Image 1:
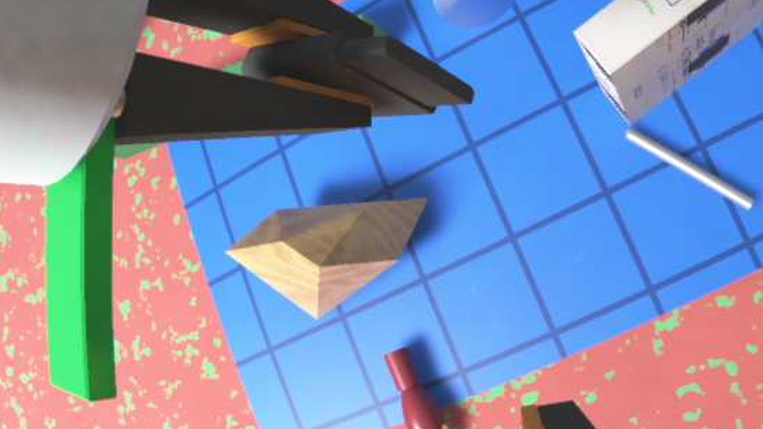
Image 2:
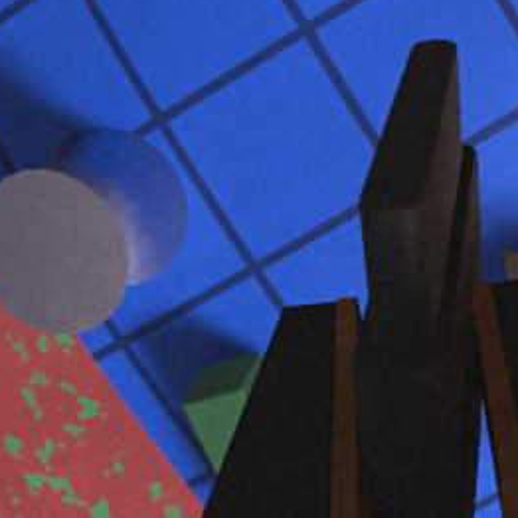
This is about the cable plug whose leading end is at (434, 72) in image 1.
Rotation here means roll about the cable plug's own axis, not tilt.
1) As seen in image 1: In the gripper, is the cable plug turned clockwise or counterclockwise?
Clockwise

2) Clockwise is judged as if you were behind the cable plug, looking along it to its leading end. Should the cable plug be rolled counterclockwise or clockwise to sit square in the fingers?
Clockwise

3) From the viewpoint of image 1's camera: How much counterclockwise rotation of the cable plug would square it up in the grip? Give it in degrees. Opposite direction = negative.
8

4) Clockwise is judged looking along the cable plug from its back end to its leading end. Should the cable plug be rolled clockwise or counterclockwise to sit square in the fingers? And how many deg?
Clockwise, 8°
